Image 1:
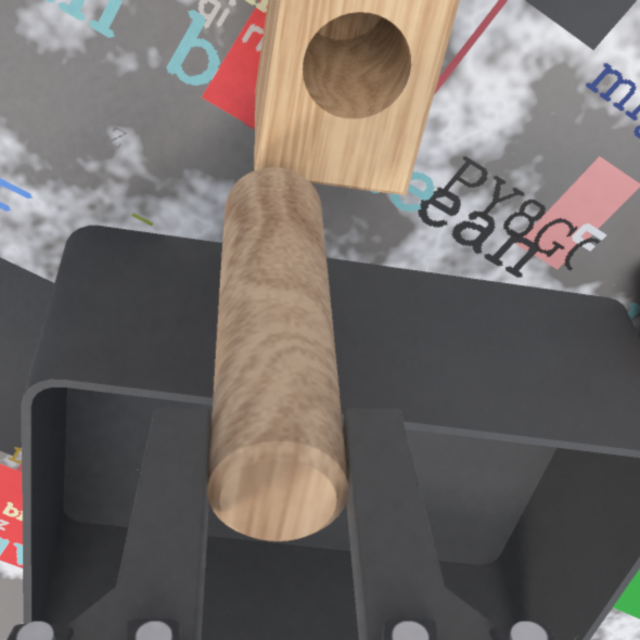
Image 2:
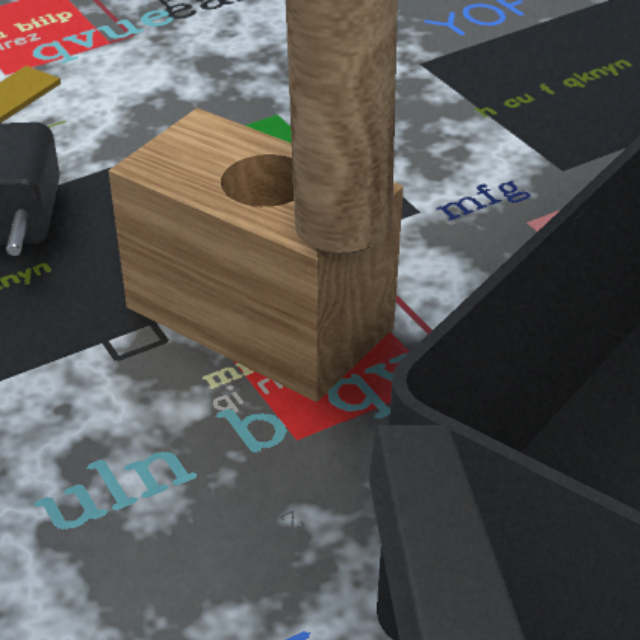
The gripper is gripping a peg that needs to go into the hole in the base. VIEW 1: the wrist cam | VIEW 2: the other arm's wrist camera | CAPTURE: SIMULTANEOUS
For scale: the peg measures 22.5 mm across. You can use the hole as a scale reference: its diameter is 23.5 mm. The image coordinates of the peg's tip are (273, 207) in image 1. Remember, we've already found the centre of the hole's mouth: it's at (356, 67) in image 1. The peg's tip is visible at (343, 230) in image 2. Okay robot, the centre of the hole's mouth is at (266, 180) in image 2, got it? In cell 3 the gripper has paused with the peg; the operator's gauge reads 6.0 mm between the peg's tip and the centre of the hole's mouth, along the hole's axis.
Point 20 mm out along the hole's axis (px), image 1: (363, 108)
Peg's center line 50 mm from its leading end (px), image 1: (275, 334)
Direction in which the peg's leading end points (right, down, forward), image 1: [0.00, -0.66, 0.75]
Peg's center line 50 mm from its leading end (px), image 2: (341, 30)
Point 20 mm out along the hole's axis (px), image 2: (264, 111)
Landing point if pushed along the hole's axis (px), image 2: (342, 250)
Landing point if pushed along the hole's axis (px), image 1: (272, 194)
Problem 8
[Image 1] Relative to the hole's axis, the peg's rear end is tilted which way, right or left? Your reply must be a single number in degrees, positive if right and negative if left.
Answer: 0
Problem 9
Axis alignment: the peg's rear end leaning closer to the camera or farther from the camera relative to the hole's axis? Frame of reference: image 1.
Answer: Closer
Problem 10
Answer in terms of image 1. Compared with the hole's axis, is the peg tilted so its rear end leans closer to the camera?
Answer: Yes
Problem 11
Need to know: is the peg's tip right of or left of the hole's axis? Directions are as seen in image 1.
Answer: Left
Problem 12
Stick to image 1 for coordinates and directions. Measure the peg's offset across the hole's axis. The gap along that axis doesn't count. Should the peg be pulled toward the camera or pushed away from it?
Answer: pulled
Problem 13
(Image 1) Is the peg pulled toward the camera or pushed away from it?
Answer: pushed
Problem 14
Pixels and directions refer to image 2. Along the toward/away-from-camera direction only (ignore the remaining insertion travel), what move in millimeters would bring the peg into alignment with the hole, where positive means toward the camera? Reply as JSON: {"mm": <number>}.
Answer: {"mm": -30}
